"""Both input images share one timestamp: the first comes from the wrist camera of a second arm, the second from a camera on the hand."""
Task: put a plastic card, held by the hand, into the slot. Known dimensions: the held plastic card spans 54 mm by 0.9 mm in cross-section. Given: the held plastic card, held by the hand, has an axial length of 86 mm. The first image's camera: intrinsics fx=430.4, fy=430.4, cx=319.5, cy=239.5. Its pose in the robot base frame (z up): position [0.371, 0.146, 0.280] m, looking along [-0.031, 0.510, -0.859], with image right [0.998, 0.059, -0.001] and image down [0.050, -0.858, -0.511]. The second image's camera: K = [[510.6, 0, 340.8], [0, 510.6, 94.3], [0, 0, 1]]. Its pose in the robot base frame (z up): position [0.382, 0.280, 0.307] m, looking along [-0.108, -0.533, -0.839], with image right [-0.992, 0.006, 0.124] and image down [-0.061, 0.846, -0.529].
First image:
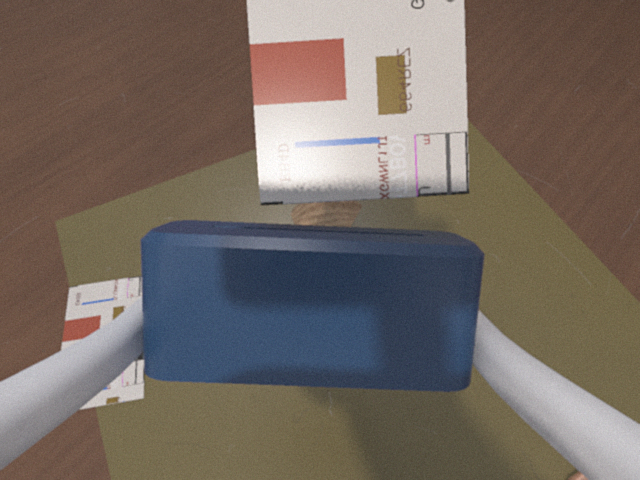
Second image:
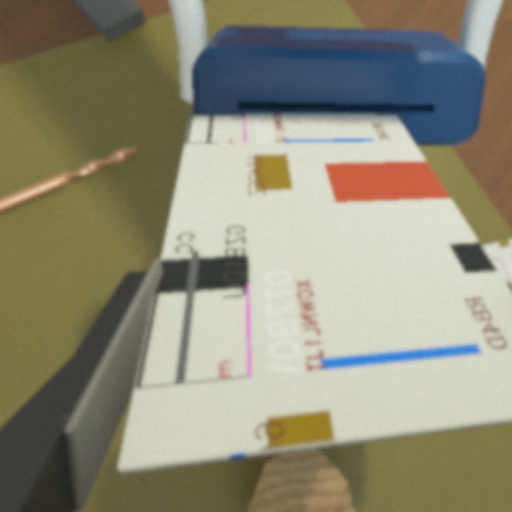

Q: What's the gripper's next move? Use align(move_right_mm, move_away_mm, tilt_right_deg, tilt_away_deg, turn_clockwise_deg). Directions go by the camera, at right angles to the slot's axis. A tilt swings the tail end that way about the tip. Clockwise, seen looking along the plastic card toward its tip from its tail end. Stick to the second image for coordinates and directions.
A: align(11.3, 2.1, -5, -6, -1)
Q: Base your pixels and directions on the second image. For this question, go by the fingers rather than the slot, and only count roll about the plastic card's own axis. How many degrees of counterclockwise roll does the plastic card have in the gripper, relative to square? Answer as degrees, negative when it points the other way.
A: -2
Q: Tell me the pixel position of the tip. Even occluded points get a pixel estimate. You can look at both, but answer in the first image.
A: (364, 199)
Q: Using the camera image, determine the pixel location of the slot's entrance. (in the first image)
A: (318, 230)
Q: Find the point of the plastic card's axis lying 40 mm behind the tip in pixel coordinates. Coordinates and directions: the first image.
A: (356, 40)
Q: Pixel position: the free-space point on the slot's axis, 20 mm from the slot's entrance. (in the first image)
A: (321, 153)
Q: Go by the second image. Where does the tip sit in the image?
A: (297, 115)
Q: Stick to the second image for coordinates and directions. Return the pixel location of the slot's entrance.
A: (337, 107)
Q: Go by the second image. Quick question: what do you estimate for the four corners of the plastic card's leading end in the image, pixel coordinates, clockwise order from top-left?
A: (196, 114), (390, 114), (390, 117), (197, 117)
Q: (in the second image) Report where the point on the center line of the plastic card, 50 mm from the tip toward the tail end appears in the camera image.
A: (325, 235)
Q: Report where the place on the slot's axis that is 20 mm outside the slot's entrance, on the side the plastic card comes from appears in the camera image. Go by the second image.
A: (344, 133)
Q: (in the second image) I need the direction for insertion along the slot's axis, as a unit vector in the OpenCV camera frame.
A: [-0.08, -0.30, 0.95]
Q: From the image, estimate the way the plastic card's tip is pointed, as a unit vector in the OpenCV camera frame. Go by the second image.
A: [-0.18, -0.39, 0.91]
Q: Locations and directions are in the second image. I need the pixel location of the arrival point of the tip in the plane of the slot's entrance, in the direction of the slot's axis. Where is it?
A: (297, 105)
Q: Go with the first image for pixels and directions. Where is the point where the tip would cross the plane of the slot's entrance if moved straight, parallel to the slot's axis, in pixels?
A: (362, 232)
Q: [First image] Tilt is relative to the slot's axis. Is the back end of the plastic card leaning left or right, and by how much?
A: Left, 6°
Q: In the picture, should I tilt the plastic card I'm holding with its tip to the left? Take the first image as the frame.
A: Yes
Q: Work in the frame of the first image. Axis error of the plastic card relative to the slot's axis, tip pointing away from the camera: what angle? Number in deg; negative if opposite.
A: -5
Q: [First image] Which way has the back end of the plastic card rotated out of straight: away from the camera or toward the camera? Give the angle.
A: Away from the camera, 5°
